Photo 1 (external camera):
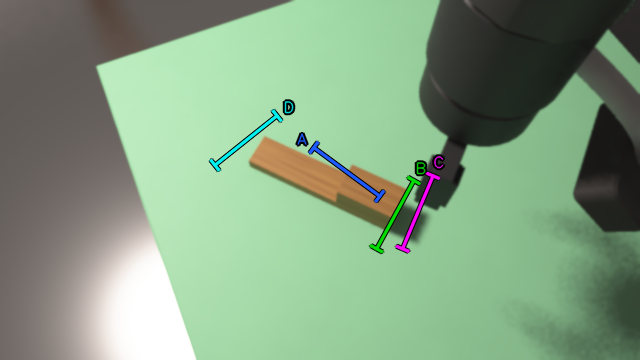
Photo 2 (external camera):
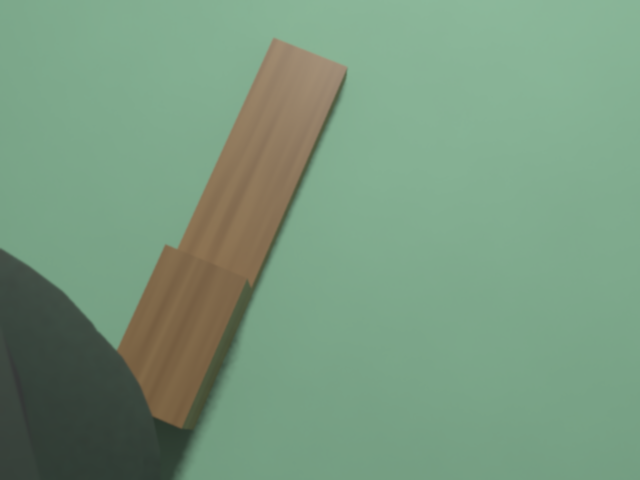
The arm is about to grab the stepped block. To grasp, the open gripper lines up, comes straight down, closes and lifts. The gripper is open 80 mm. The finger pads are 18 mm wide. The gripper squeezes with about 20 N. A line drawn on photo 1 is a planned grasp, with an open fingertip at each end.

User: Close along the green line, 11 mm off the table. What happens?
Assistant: It's held firmly, and lifts cleanly.
